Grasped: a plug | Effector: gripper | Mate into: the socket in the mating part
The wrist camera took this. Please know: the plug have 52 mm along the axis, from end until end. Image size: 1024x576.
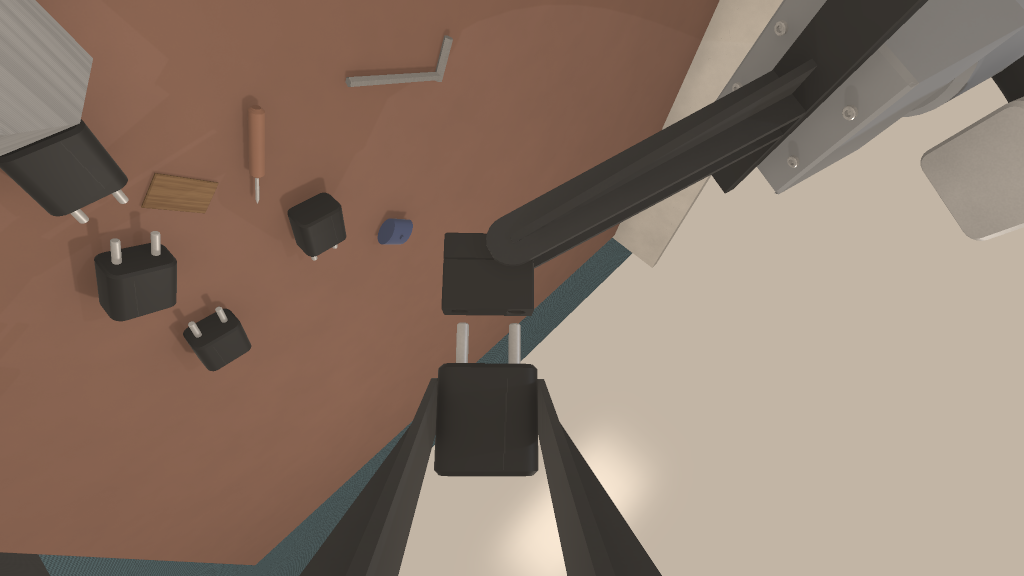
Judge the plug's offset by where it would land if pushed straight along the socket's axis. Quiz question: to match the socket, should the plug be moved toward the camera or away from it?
Toward it
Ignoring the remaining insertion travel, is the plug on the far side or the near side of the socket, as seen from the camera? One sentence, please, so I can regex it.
It is on the far side.
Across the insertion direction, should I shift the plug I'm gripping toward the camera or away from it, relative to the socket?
I should shift it toward the camera.
